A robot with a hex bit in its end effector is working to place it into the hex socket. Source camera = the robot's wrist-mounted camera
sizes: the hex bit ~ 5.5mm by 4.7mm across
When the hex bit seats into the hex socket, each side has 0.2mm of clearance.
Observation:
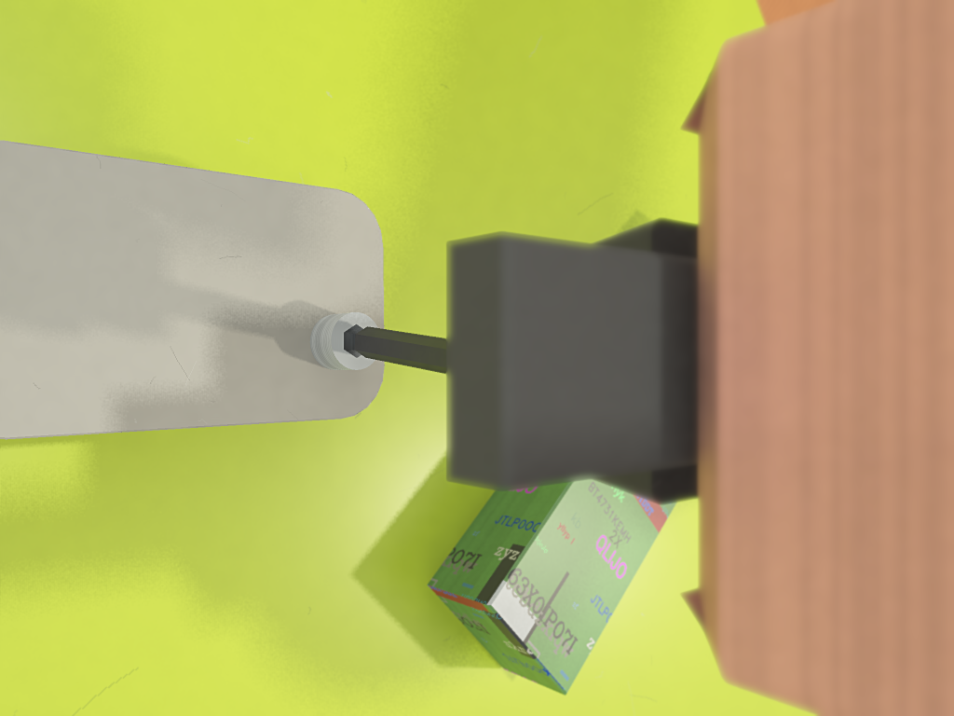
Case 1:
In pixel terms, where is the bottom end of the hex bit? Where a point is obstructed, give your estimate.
(365, 341)
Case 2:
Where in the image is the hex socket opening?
(356, 341)
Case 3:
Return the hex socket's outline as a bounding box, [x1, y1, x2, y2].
[343, 325, 369, 357]
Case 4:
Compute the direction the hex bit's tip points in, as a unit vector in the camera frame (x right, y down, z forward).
[-0.66, -0.12, 0.74]
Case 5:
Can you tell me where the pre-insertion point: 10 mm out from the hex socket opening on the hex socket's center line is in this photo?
(388, 339)
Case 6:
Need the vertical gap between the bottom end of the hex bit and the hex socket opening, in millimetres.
1.8 mm
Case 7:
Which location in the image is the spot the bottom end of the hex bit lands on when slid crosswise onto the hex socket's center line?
(362, 340)
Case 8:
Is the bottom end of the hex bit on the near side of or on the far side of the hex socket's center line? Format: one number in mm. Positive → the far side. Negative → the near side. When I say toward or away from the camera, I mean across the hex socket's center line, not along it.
0.6
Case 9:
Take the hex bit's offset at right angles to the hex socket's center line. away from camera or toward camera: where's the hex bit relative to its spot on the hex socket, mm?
away from camera, 0.6 mm
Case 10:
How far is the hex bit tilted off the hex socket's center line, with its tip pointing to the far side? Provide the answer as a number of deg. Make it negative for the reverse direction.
-1
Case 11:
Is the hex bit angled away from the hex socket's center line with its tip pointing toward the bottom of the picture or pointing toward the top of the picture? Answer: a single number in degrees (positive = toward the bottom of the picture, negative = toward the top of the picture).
-7
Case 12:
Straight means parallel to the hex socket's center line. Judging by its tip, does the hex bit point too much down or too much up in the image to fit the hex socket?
up
